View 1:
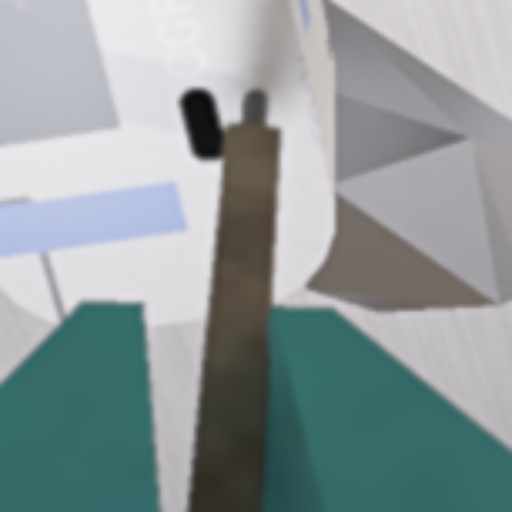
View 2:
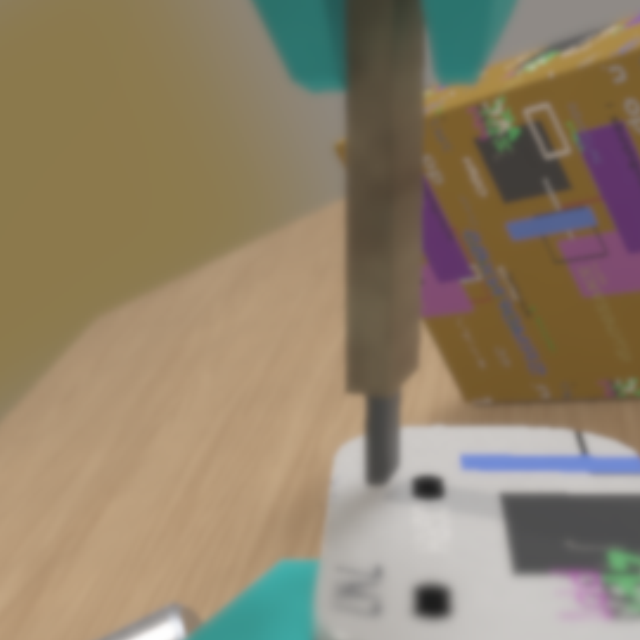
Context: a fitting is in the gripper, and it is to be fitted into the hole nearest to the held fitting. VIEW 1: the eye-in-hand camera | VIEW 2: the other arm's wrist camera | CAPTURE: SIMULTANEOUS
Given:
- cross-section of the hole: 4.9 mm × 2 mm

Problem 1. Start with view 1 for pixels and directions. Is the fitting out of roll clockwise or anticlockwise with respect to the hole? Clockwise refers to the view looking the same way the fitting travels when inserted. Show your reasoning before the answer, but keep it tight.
Across its tip, its midline runs from [240, 120] to [267, 122]
Matched to the hole, that would run from [240, 123] to [267, 119]
So it's rolled about 16° clockwise
Answer: Clockwise
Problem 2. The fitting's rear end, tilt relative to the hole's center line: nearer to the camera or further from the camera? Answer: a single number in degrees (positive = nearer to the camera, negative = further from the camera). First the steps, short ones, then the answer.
Tip at [253, 121]
30 mm back along its center line: [228, 443]
If it were straight, that would be at [231, 459]
The difference has a component of 16.1 px nearer to the camera
At about 17.29 px/mm, that's 16.1 / 17.29 = 0.9 mm
Its rear end leans asin(0.9 / 30) = 2° that way, so its tip points further from the camera
Answer: 2
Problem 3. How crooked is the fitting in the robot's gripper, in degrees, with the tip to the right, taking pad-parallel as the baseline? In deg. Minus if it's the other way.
5
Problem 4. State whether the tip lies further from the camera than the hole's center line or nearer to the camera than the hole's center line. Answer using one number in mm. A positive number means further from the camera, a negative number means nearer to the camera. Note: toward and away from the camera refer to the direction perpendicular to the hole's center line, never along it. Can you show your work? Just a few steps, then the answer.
View 1: tip at [253, 121], hole at [202, 125]
View 2: tip at [382, 474], hole at [428, 487]
Let g be the gap along the axis, d the offset away from view 1's camera, and s the offset to the right in view 1
s ≈ 2.9 mm
In view 1 it looks -0.5 mm out along the axis: 0.51 g + 0.86 d - 0.02 s = -0.5
In view 2 it looks 0.8 mm out along the axis: 0.94 g + 0.33 d + 0.09 s = 0.8
Solving: g = 1.0 mm, d = -1.1 mm
Answer: -1.1
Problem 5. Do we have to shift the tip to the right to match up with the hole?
No
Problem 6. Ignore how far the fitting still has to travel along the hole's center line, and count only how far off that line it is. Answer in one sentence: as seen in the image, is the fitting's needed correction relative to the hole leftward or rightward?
Its needed correction is leftward.
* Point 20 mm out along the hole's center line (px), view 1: [181, 330]
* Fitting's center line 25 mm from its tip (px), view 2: [385, 93]
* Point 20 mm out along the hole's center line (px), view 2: [434, 188]
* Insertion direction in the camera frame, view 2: [-0.01, 0.95, 0.32]
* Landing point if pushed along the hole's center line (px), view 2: [382, 488]
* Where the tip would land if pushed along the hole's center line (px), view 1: [254, 113]
